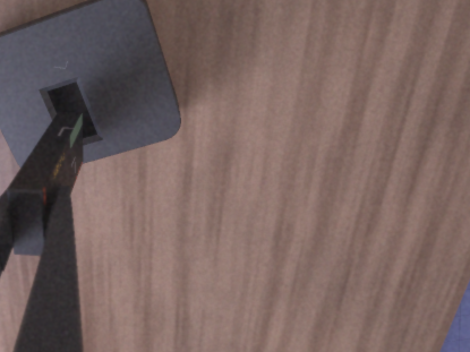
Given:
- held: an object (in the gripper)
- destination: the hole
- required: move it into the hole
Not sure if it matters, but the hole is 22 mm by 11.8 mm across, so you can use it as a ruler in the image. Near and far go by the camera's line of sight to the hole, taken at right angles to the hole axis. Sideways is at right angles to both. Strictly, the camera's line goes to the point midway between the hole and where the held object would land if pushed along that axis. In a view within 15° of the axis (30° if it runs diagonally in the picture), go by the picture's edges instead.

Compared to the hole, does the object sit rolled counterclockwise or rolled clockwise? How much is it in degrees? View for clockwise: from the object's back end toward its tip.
clockwise, 19 degrees
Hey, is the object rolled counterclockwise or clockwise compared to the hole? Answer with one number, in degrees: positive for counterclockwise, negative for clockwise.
-19
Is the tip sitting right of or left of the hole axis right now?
right
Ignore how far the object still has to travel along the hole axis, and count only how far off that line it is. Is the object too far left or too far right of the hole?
right
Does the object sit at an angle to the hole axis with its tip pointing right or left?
right
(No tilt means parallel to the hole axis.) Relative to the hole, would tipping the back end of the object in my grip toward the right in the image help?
Yes
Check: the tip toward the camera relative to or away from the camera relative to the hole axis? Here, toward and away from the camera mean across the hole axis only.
away
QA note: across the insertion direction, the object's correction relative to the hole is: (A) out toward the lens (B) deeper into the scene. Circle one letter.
A
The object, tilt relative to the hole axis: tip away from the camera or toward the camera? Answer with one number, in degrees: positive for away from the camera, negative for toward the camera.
1
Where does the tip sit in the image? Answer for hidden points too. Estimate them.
(71, 136)
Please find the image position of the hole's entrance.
(71, 115)
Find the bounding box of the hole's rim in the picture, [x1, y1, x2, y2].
[45, 83, 97, 145]
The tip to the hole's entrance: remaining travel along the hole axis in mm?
6.4 mm
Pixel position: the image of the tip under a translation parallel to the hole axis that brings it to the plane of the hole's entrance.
(74, 129)
